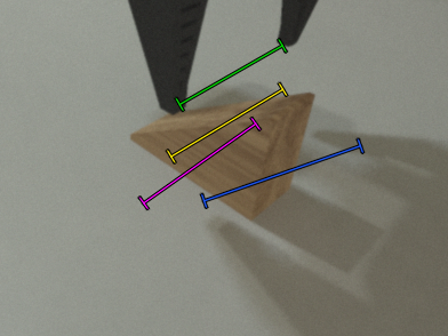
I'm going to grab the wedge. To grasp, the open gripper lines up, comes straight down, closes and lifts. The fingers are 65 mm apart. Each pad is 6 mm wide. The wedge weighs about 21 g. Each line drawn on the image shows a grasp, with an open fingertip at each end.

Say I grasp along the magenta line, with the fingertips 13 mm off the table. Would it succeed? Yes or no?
Yes
